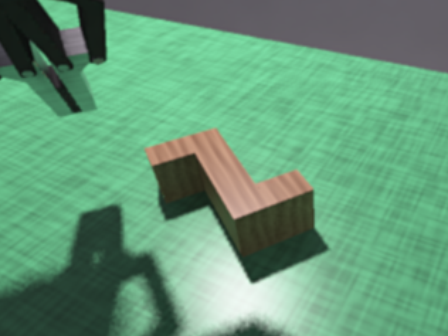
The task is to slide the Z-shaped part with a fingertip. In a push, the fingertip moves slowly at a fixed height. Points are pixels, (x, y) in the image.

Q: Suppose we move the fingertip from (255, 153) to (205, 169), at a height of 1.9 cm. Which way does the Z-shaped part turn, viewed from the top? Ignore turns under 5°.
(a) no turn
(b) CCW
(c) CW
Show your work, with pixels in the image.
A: In the image, it goes mostly left.
The center of mass is at (228, 187). Projected to the push's height, it's at (227, 182).
The push's line passes above the center of mass.
Pushing left, above the center of mass, turns it counterclockwise.
Answer: b
